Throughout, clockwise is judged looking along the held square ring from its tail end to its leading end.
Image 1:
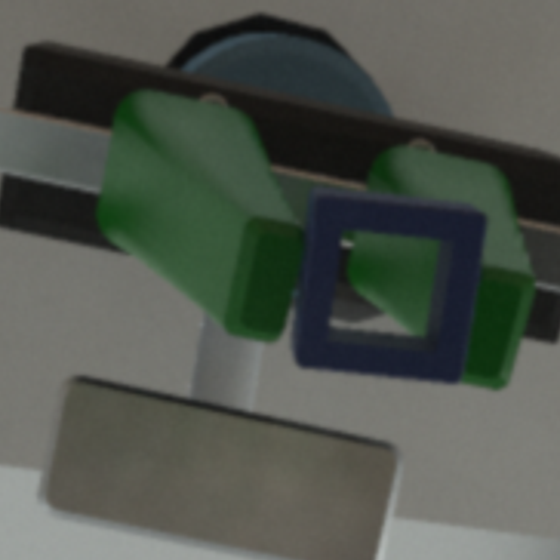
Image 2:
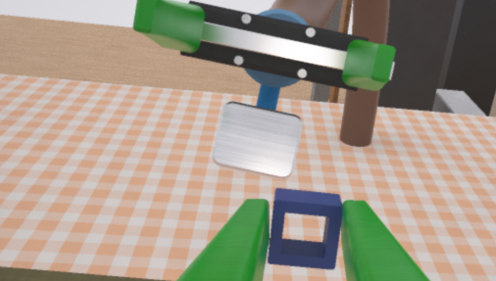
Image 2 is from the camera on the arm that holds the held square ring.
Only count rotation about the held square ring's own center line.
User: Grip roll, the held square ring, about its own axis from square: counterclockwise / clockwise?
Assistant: clockwise

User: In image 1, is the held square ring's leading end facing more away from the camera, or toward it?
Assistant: toward
